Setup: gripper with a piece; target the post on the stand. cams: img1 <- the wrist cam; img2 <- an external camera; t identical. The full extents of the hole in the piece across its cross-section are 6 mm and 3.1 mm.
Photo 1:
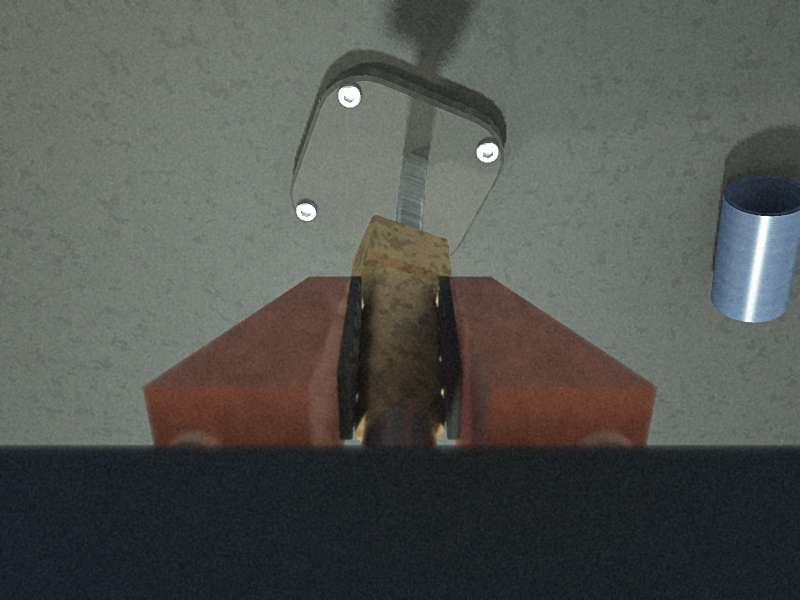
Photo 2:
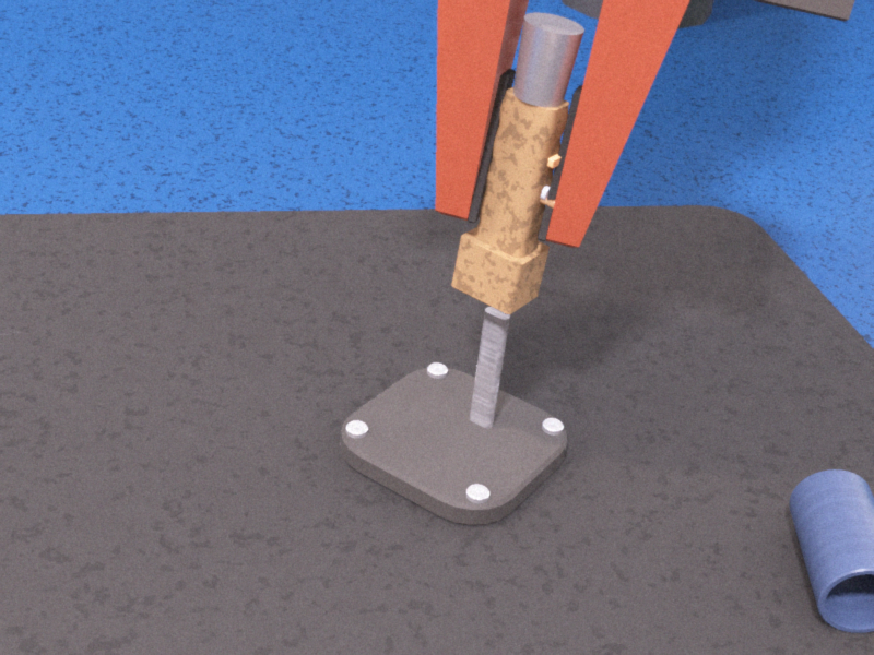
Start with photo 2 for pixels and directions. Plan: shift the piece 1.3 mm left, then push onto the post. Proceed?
No. That move goes the wrong way. Tilt the piece's back end 4° left, pivoting on its leading end. Move the piece 1.3 mm right. Then slide it straight on.
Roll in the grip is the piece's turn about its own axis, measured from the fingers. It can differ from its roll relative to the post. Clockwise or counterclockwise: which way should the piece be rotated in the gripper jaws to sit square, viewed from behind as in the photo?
Counterclockwise
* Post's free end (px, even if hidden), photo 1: (408, 233)
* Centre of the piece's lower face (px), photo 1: (399, 252)
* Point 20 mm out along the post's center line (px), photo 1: (401, 300)
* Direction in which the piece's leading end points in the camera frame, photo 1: [0.00, -0.62, 0.79]
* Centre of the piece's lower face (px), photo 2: (494, 291)
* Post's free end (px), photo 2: (497, 313)
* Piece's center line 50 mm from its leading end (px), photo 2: (545, 63)
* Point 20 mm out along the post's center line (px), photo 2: (510, 229)
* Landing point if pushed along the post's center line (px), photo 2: (491, 313)
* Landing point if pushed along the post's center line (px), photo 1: (401, 235)
